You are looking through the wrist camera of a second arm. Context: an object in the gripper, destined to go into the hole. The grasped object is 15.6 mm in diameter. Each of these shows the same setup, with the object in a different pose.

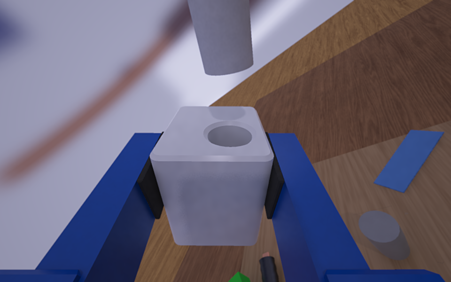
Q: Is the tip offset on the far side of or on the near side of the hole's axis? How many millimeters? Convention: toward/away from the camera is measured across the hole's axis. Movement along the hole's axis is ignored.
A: Far side, 2.3 mm
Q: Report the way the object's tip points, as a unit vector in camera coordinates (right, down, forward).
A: [0.17, 0.79, 0.59]

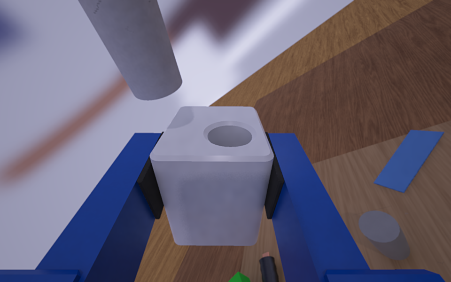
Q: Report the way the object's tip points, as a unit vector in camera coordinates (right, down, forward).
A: [0.10, 0.66, 0.75]

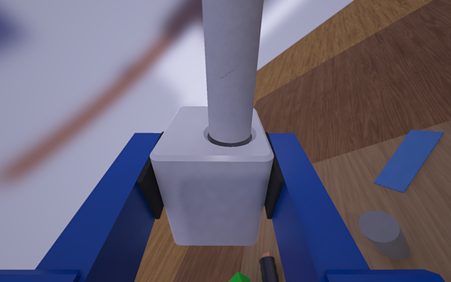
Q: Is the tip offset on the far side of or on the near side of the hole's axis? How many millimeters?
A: 0.0 mm
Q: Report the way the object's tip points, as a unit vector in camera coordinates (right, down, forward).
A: [-0.01, 0.85, 0.53]

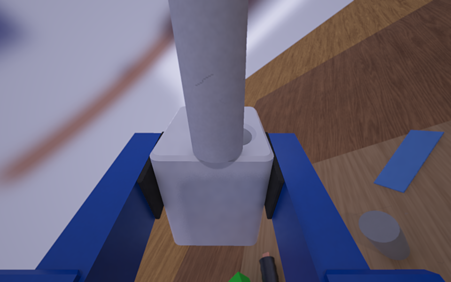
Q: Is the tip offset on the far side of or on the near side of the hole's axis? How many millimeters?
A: Near side, 11.8 mm
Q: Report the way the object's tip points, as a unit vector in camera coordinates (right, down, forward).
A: [0.03, 0.84, 0.55]

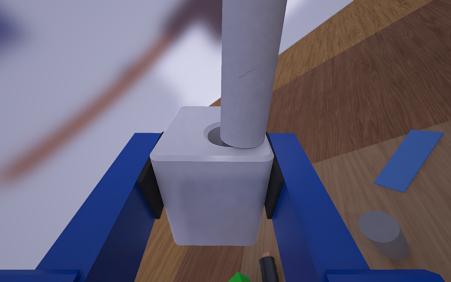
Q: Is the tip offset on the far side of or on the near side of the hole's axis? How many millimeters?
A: Near side, 3.8 mm
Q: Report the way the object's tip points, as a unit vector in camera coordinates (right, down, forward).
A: [-0.03, 0.87, 0.49]

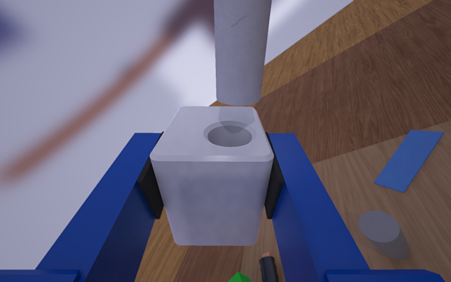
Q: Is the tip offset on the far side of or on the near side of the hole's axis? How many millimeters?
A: Far side, 3.8 mm
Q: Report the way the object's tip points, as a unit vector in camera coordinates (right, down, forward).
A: [-0.01, 0.85, 0.53]

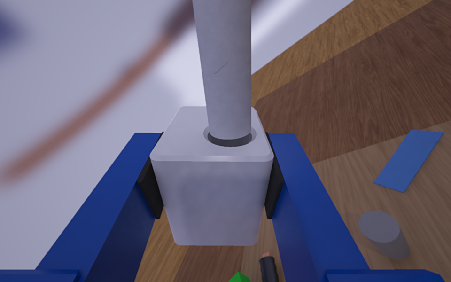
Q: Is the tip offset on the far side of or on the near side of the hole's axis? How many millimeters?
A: Far side, 0.2 mm
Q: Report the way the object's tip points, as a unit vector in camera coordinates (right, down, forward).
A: [0.07, 0.88, 0.47]

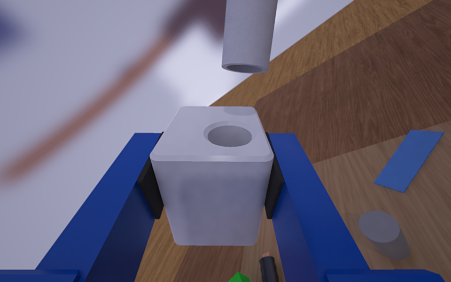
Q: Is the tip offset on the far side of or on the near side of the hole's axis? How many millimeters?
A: Far side, 5.6 mm
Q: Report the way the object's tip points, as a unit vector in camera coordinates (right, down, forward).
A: [-0.09, 0.97, 0.22]
